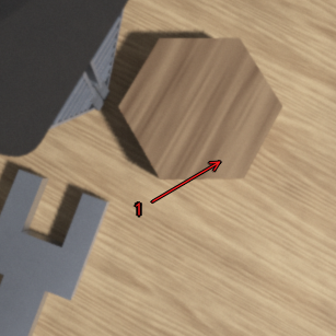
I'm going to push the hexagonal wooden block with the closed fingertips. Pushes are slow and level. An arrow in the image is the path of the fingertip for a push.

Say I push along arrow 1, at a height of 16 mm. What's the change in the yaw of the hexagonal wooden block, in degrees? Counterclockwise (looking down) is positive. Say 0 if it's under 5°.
26
